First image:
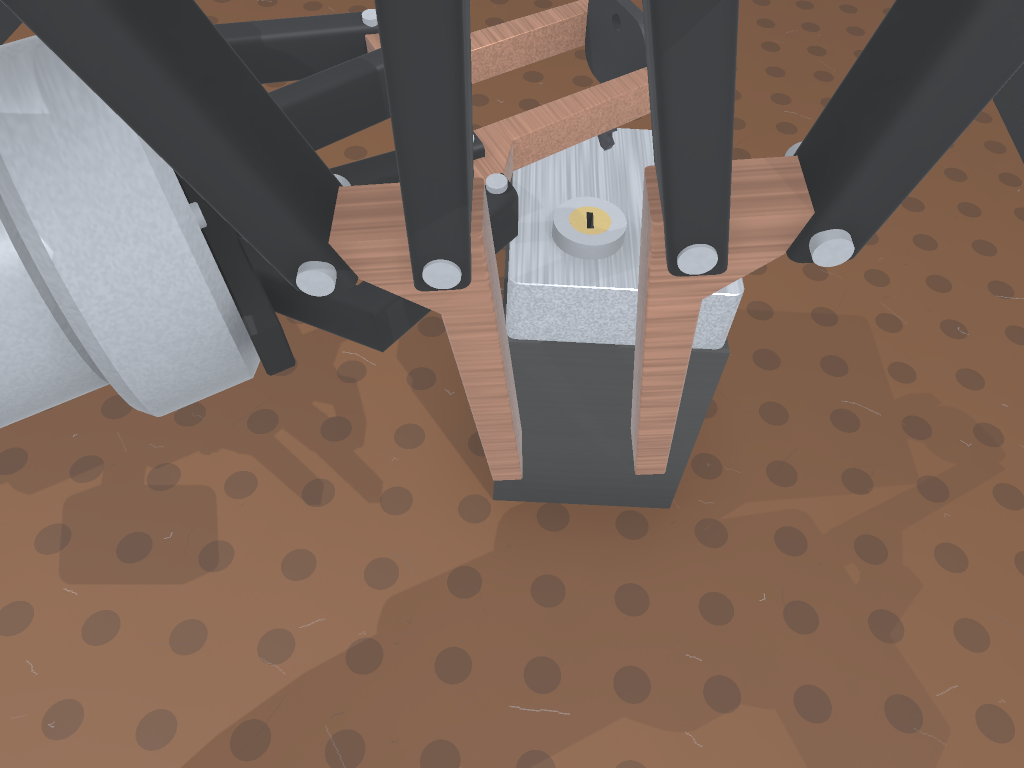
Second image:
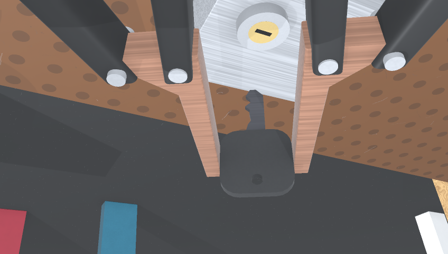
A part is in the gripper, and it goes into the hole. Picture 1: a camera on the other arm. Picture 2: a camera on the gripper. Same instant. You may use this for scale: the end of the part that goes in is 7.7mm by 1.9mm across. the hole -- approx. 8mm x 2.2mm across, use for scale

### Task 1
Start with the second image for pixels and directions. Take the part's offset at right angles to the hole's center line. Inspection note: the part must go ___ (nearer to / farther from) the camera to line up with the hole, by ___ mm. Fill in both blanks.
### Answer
Farther from, 5.9 mm

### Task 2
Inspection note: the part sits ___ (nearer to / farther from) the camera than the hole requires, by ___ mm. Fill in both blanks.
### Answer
Nearer to, 5.9 mm

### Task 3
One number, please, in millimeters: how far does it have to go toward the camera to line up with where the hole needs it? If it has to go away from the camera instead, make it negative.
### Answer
-5.9 mm

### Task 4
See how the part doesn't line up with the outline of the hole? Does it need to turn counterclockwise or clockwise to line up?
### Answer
clockwise

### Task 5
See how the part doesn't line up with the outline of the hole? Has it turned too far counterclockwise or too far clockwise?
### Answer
counterclockwise

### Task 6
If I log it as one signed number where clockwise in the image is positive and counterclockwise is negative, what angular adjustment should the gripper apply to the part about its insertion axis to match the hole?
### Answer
31°

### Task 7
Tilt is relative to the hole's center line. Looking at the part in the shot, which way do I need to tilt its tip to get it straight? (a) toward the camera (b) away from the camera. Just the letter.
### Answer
a

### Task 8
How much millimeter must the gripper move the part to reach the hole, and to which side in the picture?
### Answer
8.0 mm to the right

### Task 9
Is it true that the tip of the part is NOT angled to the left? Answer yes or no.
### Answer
yes

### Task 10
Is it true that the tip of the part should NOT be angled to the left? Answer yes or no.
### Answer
no

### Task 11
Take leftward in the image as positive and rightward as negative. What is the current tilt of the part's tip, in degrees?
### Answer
-4°
